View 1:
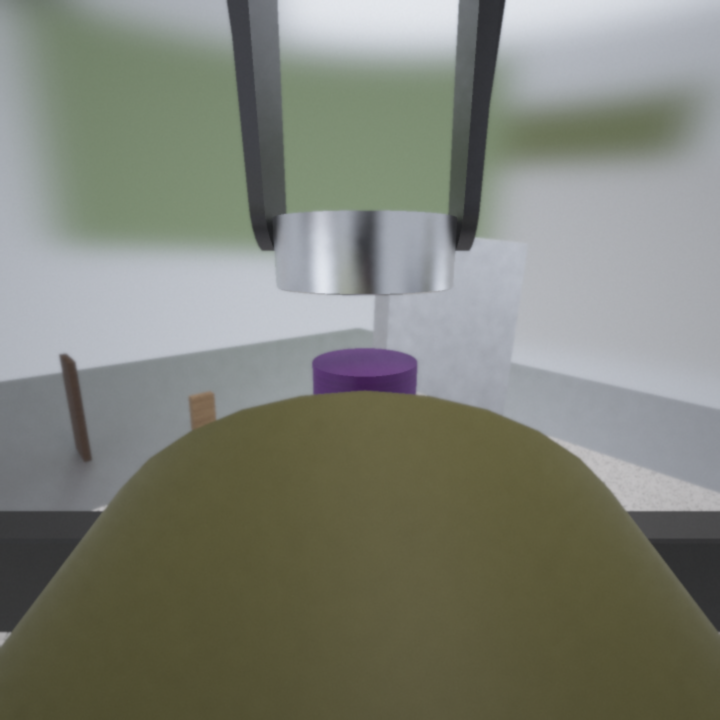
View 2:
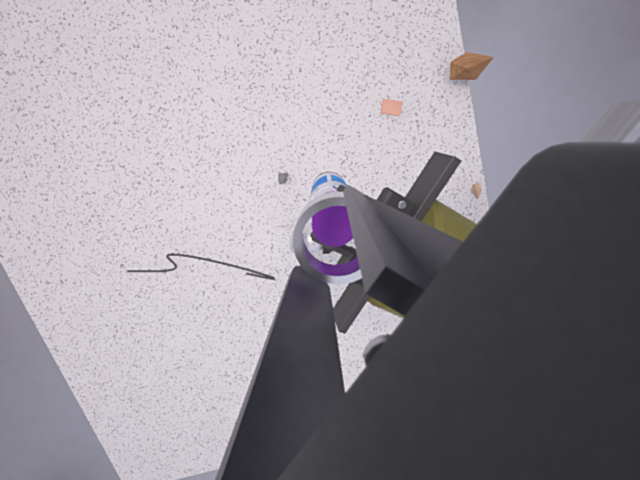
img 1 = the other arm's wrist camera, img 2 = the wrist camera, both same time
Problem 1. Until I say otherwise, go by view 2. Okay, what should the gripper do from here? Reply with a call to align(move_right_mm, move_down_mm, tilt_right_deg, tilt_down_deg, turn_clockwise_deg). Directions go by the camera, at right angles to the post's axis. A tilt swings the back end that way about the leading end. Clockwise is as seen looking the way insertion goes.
align(0.0, 0.0, 0, 0, 0)
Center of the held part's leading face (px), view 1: [364, 286]
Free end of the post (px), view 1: [364, 360]
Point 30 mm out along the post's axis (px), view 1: [364, 232]
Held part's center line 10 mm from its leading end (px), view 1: [364, 241]
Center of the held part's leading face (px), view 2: [336, 233]
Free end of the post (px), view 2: [335, 223]
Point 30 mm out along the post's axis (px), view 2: [338, 240]
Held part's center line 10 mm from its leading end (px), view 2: [337, 239]
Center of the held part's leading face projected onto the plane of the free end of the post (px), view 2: [335, 223]
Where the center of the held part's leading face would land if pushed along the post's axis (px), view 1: [364, 360]

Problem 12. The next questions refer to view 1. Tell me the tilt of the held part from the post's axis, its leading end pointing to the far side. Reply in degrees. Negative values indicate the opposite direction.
0.0
